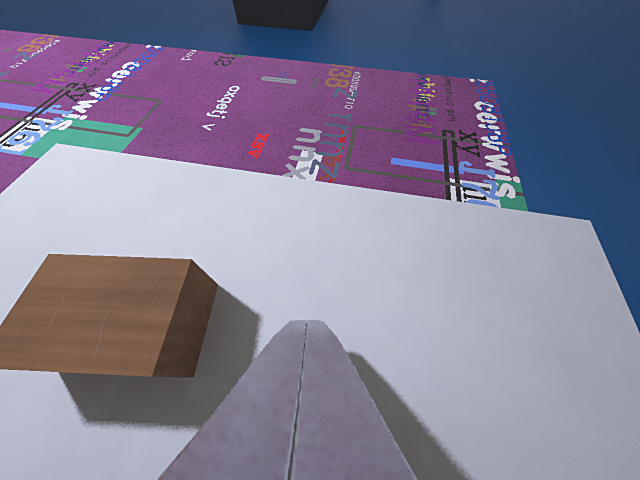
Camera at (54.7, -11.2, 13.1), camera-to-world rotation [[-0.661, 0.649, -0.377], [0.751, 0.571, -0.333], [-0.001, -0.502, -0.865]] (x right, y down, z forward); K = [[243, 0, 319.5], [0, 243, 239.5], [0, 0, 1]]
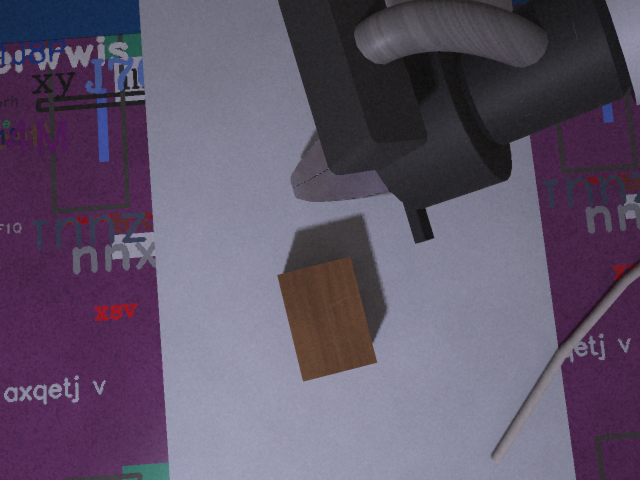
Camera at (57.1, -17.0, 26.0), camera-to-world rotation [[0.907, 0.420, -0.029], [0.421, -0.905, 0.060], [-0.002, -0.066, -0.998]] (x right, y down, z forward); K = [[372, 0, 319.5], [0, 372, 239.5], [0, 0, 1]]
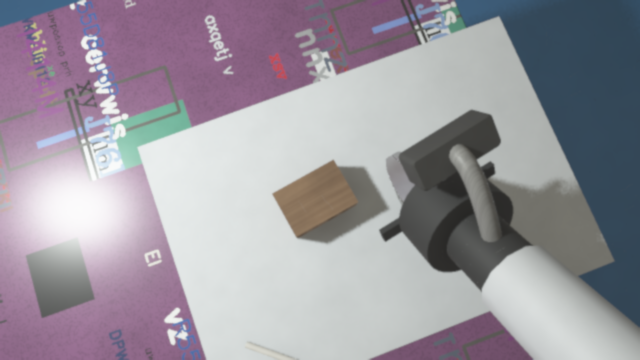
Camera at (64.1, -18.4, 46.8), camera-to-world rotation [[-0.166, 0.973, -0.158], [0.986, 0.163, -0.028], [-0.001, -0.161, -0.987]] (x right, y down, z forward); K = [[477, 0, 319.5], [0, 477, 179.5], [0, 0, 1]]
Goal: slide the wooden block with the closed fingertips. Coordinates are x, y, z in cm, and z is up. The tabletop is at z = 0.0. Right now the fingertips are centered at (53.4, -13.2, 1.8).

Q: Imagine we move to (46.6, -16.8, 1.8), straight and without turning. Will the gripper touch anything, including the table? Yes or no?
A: No

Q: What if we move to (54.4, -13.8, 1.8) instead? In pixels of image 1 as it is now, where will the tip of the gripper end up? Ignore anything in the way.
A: (281, 331)

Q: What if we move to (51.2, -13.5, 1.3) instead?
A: (332, 286)

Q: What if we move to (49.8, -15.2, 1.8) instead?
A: (325, 243)

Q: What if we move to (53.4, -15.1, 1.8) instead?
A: (276, 294)

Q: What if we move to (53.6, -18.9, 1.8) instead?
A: (223, 250)
